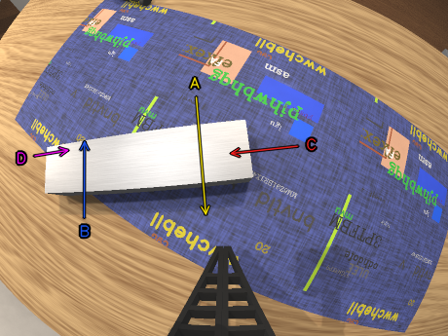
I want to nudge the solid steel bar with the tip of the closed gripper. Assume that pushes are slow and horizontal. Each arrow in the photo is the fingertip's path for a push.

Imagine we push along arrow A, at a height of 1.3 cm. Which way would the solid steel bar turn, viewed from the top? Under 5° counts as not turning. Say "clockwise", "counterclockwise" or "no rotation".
clockwise
